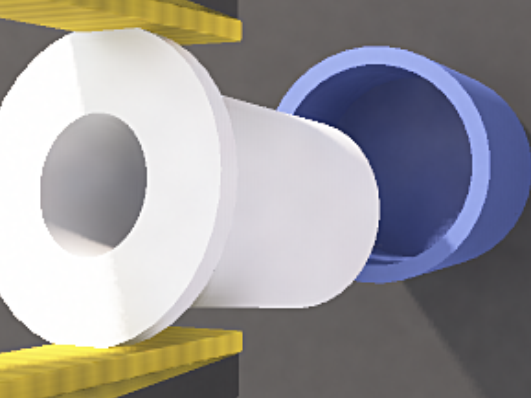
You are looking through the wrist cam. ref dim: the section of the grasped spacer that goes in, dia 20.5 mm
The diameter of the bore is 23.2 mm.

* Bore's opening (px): [374, 165]
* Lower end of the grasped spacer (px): [299, 214]
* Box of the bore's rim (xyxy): [280, 65, 471, 264]
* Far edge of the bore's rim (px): [279, 165]
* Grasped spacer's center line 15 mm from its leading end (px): [206, 201]
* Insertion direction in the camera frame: [0.20, -0.02, 0.98]
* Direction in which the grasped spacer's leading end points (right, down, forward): [0.43, 0.09, 0.90]
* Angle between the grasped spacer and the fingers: 7°
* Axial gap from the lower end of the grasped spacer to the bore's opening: 7.2 mm
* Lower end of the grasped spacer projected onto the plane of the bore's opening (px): [323, 212]

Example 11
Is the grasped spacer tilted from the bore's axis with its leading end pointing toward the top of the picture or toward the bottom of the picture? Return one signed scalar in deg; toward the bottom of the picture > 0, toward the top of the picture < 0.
6

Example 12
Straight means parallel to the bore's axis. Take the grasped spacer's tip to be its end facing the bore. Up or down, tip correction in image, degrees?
Up 6°

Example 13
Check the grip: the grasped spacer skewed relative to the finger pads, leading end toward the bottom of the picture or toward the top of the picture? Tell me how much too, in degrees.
6° down

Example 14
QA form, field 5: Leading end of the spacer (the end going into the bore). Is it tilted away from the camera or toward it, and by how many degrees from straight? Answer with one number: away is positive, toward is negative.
-14°

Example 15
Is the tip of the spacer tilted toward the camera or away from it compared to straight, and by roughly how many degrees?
Toward the camera, 14°

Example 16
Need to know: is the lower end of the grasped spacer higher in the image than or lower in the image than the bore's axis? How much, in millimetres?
5.5 mm lower

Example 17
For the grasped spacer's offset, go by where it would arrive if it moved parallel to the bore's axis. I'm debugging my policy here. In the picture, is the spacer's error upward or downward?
Downward

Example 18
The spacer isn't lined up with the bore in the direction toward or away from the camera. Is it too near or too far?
Too far

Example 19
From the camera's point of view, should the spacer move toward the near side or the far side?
Toward the near side.
